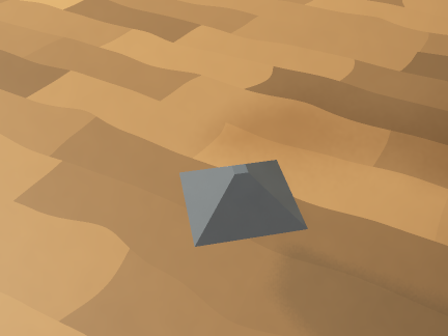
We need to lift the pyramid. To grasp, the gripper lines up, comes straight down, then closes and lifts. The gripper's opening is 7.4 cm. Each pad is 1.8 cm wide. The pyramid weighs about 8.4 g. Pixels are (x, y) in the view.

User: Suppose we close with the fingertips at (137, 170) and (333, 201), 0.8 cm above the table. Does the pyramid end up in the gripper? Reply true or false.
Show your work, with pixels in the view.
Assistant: Way in: clear.
The fingers overlap it by 0.7 cm from their tips.
They meet a corner or a slope.
That's too steep for friction to hold.
Answer: false
